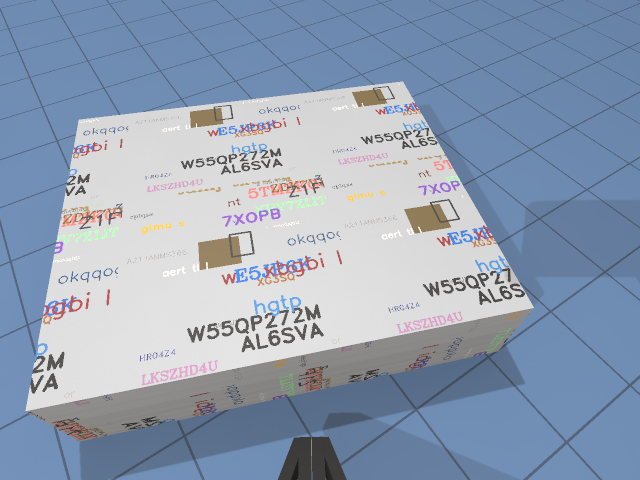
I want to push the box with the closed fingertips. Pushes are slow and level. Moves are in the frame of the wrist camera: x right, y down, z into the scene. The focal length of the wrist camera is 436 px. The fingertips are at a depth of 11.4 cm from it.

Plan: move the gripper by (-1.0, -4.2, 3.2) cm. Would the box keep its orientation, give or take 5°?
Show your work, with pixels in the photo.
The push goes from (311, 443) to (282, 271).
In the photo, it goes mostly up.
The center of mass is at (272, 226).
The push's line passes through the center of mass.
Pushing up, through the center of mass, slides it with almost no turn.
Answer: Yes

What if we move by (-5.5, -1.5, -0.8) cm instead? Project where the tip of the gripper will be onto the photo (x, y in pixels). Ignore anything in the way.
(84, 395)

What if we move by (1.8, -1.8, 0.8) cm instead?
(375, 366)

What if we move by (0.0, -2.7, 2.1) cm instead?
(312, 324)
